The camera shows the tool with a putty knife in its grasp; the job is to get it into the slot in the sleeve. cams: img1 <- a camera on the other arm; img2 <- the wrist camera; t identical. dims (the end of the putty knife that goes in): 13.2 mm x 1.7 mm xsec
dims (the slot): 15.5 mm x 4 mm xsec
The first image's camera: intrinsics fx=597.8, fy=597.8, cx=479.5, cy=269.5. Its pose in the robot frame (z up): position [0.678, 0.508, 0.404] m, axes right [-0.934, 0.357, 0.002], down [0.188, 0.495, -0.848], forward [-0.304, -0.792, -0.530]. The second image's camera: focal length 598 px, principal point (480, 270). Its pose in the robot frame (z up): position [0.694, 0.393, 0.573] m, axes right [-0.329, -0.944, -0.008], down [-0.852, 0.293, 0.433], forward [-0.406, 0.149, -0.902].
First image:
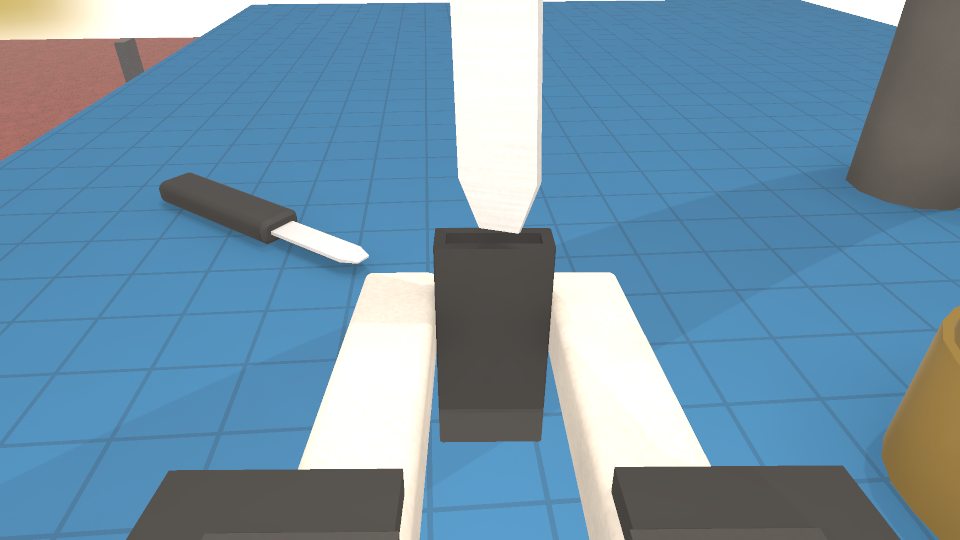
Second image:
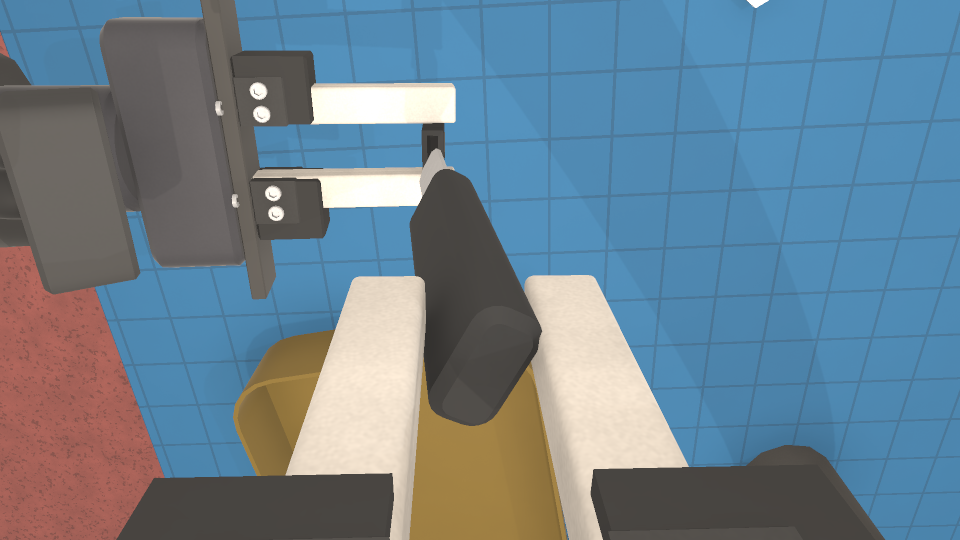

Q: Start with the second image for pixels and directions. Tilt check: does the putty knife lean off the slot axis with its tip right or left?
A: left
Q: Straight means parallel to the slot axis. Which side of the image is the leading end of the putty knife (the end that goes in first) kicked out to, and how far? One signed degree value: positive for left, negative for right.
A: 5°
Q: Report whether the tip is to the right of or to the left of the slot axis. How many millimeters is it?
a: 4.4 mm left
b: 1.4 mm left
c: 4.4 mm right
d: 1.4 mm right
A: b
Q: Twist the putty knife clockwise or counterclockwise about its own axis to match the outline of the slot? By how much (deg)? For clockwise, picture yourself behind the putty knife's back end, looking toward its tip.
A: counterclockwise, 28°
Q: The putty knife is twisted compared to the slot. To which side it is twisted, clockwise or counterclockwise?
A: Clockwise
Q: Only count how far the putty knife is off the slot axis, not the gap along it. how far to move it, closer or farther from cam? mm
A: closer, 1.0 mm
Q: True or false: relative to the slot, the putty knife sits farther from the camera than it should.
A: True
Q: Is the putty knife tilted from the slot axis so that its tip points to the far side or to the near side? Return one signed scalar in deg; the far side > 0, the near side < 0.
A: 3
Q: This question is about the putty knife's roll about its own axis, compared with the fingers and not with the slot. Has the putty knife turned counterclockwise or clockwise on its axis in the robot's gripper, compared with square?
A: clockwise
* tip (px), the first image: (499, 229)
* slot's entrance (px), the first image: (493, 238)
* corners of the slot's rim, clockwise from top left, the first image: (446, 232), (540, 232), (543, 243), (445, 243)
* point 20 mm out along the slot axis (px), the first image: (496, 114)
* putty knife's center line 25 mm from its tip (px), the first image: (496, 62)
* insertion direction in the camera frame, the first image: [-0.01, 0.87, 0.49]
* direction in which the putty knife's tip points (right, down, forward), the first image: [0.03, 0.92, 0.40]
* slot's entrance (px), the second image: (432, 156)
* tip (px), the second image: (428, 160)
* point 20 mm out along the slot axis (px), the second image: (431, 172)
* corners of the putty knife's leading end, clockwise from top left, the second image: (431, 151), (433, 152), (425, 169), (423, 168)
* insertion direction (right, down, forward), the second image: [-0.04, -0.44, 0.90]
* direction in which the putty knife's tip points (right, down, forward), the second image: [-0.14, -0.40, 0.90]
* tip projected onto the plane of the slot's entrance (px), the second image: (428, 159)
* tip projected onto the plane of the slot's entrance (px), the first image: (499, 242)
